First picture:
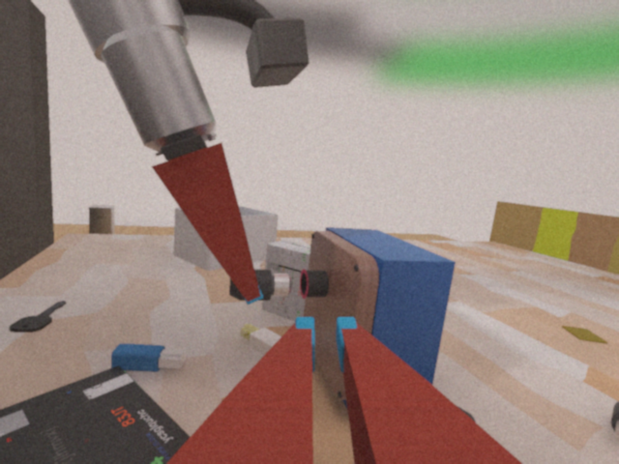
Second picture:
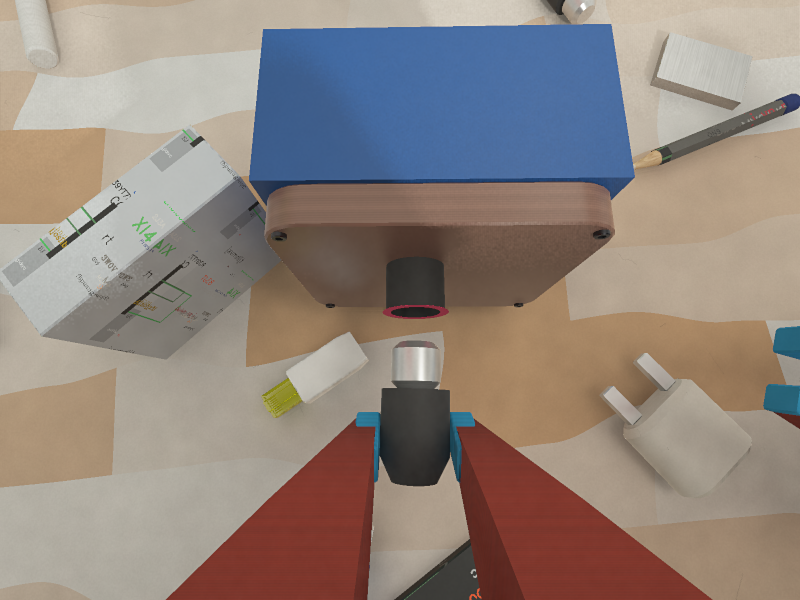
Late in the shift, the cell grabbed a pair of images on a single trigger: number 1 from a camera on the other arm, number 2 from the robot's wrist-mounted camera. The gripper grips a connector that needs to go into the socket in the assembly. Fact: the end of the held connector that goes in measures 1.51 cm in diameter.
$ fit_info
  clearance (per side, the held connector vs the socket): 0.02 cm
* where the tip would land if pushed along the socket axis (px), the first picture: (303,284)
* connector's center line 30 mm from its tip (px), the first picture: (245,284)
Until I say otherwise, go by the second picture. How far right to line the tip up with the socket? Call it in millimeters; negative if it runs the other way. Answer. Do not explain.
-0.2
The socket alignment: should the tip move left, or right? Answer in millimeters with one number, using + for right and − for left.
-0.2
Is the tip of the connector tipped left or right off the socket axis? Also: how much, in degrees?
right, 2 degrees
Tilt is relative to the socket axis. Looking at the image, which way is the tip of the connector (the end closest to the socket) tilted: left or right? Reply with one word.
right
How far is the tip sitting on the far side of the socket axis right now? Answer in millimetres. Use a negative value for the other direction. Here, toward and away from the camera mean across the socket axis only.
0.8
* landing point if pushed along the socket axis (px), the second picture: (416,313)
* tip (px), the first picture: (290,285)
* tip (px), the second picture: (416,343)
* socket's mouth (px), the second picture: (415,312)
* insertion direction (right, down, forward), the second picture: [0.00, -0.97, 0.24]
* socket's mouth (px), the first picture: (303,283)
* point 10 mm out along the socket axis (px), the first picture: (289,283)
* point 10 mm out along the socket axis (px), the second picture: (415,344)
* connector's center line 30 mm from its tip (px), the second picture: (414,445)
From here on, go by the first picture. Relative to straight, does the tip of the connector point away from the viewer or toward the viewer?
toward
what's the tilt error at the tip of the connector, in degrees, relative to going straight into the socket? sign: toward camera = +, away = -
+2°
